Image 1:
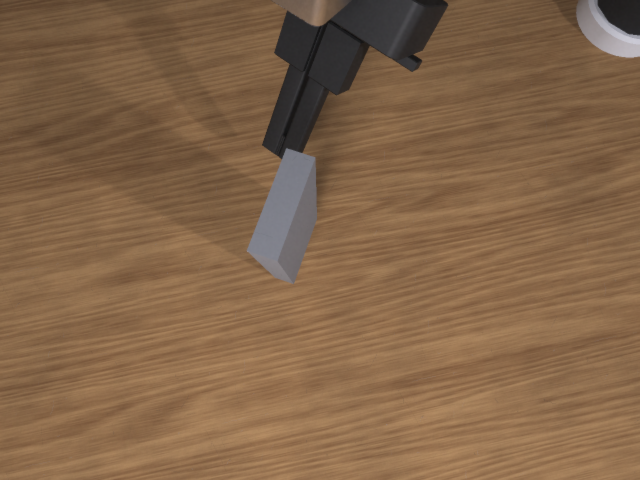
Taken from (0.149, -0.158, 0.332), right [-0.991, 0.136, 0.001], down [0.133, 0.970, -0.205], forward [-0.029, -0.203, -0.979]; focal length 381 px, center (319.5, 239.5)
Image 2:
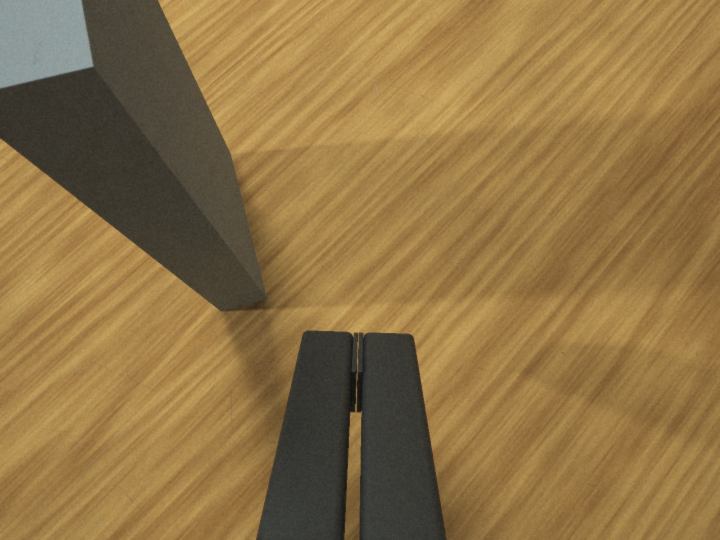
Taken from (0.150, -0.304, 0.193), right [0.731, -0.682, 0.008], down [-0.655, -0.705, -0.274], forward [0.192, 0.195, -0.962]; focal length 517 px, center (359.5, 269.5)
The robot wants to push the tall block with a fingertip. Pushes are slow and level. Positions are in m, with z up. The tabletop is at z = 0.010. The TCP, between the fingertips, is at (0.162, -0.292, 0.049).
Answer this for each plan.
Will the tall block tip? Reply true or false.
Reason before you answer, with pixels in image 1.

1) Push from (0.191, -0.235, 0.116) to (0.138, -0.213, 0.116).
Center of mass: (290, 230)
Path: (232, 199) to (325, 223)
The push is 0.106 m up, and the edge of the base is 0.008 m past the center of mass.
Tipping takes table friction over about 0.1, and most tables have more.
Answer: true
